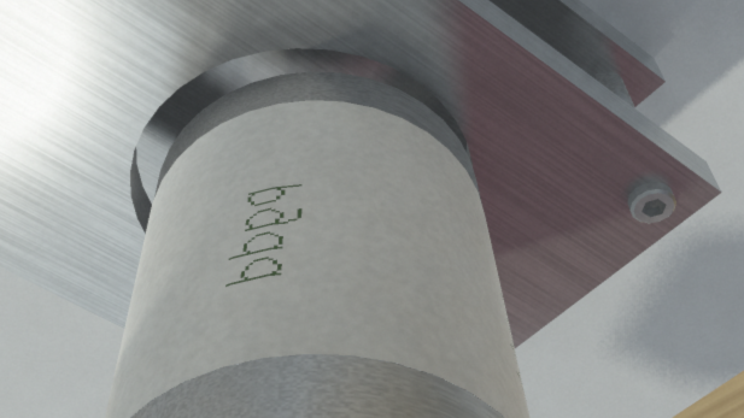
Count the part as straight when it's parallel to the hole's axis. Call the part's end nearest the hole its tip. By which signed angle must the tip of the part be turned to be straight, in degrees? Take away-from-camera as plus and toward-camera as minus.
-4°

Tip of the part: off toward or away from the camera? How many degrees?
Away, 4°

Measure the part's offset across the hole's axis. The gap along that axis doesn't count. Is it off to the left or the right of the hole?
right

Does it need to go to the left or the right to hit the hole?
left
